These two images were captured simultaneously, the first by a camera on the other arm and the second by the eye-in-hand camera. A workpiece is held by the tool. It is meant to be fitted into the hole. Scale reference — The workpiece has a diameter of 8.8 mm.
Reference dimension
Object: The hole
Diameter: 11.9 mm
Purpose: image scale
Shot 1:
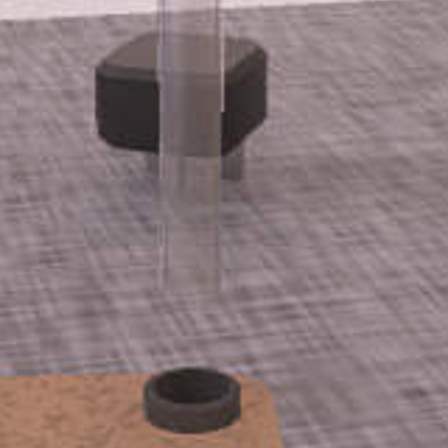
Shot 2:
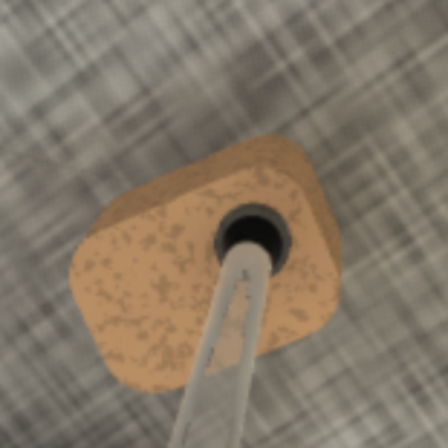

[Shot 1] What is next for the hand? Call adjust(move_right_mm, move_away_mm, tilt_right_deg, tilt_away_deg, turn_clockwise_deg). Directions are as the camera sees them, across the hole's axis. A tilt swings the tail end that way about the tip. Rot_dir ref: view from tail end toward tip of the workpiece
adjust(0.0, 0.0, 0, 0, 0)
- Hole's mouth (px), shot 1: (192, 386)
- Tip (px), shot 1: (191, 285)
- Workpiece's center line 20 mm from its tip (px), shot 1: (190, 155)
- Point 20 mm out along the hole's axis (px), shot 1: (191, 263)
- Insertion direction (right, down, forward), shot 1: [-0.02, 0.92, 0.40]
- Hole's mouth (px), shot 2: (252, 245)
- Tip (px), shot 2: (247, 266)
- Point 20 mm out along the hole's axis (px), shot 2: (246, 270)
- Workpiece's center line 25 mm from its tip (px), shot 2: (238, 302)
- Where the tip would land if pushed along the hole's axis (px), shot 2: (252, 245)
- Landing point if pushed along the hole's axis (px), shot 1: (192, 386)
